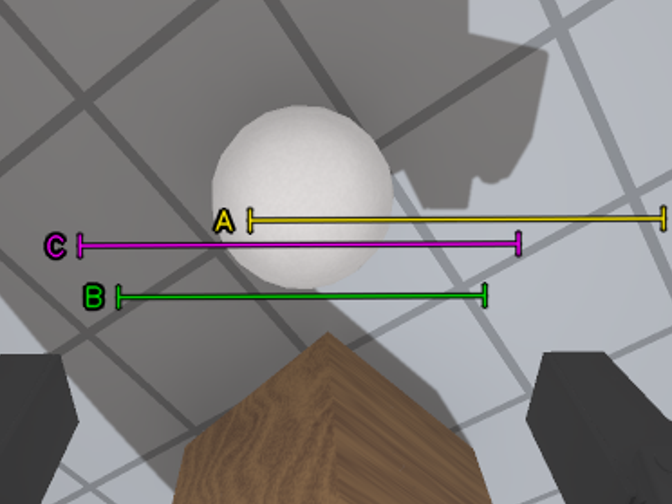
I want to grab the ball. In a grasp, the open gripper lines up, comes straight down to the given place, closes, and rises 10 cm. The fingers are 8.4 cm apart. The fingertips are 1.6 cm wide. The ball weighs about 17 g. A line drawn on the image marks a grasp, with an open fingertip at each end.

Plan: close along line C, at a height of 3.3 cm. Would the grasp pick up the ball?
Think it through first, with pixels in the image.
Open fingertips: (80, 245) and (518, 243)
Way in: clear.
The fingers overlap it by 0.5 cm from their tips.
They meet a corner or a slope.
That's too steep for friction to hold.
Answer: No.
